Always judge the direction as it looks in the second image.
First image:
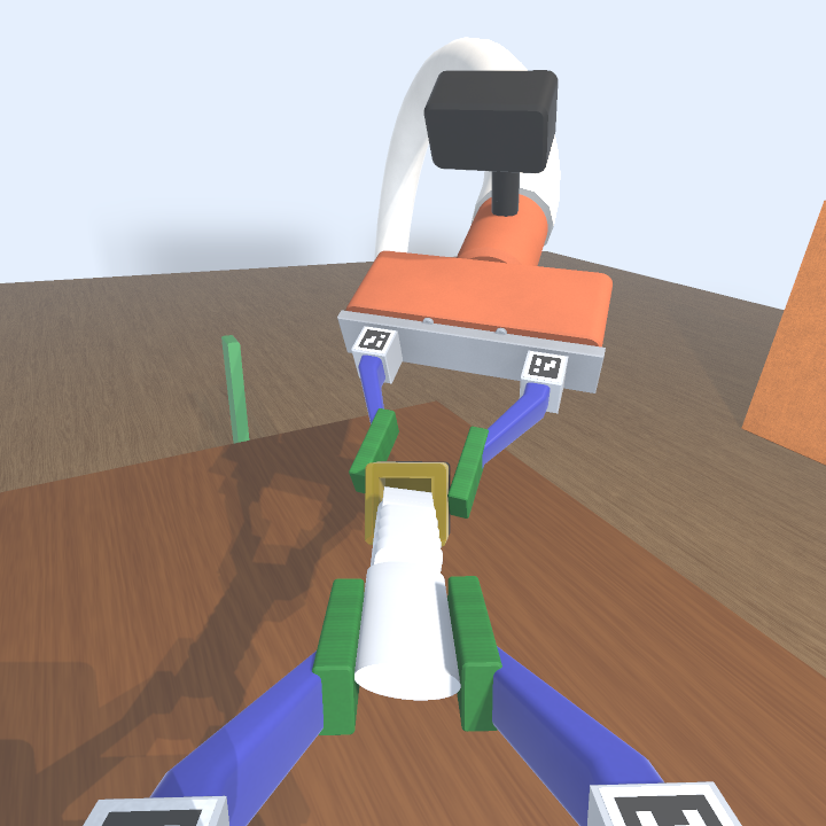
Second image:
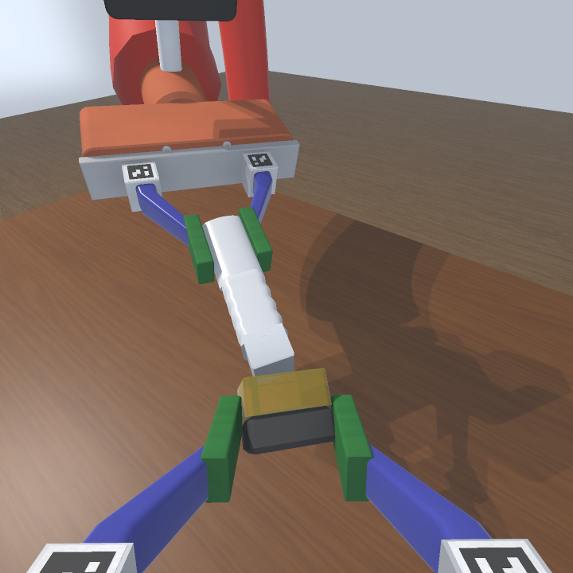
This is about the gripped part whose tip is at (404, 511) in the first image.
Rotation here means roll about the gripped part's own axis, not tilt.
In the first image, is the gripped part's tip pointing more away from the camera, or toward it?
Away

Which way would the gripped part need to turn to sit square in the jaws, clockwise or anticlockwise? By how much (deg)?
9 deg clockwise
